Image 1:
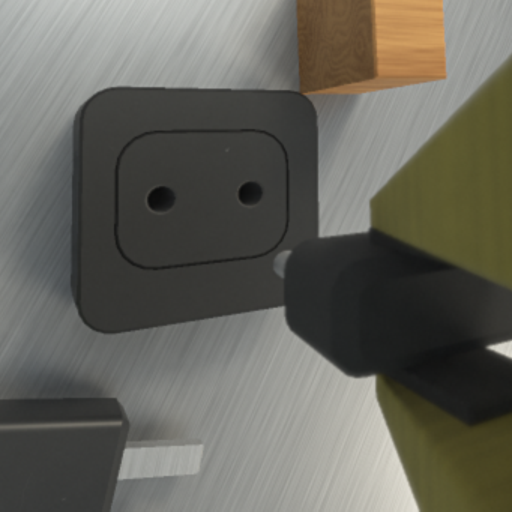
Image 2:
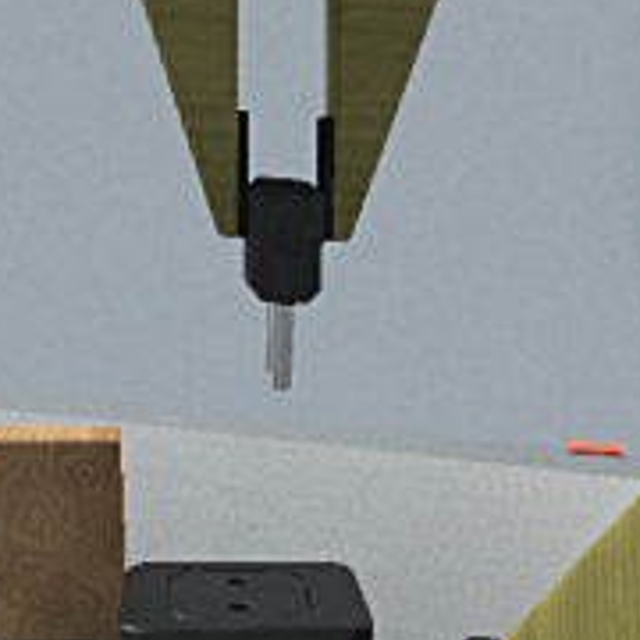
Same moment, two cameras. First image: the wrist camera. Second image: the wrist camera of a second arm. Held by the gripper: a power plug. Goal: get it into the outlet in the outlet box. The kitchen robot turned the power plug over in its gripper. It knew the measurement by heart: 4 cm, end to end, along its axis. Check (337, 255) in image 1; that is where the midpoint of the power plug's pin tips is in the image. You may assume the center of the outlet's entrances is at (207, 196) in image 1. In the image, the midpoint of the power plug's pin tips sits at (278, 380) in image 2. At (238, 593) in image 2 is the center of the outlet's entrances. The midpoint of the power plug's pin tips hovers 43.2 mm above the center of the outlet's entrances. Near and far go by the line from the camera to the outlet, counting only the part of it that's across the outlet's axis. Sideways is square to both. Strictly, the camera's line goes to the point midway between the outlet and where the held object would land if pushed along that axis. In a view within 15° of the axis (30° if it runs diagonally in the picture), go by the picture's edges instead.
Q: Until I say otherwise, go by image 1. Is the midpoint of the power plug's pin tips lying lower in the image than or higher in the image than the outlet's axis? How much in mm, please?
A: 3.9 mm lower
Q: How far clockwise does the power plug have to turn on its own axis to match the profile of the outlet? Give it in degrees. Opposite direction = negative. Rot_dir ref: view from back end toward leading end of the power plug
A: +1
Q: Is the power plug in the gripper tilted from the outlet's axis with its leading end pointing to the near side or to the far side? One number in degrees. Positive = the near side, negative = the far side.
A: -1
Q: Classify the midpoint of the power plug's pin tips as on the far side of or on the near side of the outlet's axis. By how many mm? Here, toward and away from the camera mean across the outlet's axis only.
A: 14.9 mm to the far side
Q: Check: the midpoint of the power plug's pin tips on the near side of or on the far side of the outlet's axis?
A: Far side
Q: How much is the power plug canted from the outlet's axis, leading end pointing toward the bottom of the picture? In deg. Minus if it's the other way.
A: -2
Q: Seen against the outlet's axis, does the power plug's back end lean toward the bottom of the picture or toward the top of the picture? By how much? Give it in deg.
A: 2 degrees down
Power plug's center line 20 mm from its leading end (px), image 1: (387, 276)
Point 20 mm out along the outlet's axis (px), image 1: (231, 202)
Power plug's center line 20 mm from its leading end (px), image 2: (280, 282)
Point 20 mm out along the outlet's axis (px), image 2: (237, 500)
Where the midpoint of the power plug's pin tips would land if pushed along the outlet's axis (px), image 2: (277, 576)
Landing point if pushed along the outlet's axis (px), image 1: (264, 231)
